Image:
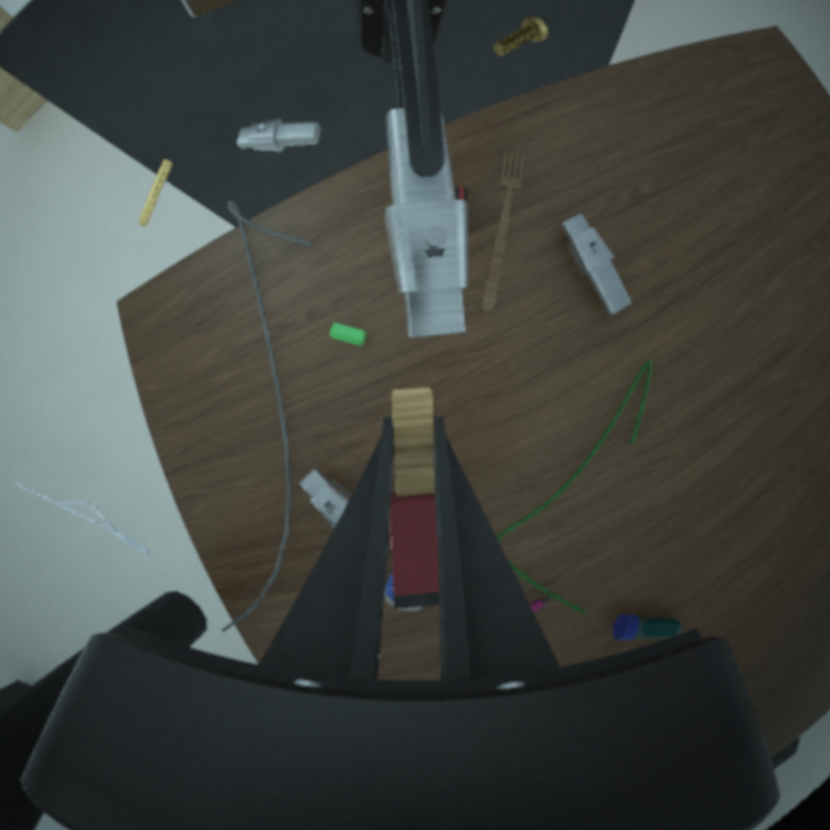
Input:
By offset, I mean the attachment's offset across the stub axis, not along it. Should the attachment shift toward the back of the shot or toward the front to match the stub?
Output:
Toward the front
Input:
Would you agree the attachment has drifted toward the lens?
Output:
No
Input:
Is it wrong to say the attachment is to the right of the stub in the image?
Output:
No
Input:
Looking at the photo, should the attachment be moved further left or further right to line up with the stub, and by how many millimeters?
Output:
Further left, 9.5 mm
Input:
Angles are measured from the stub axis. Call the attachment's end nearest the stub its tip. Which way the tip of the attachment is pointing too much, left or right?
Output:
It points too much to the right.
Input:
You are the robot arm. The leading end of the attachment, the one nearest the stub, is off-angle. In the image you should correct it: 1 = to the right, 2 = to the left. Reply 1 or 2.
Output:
2
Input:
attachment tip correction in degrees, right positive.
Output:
-2.0
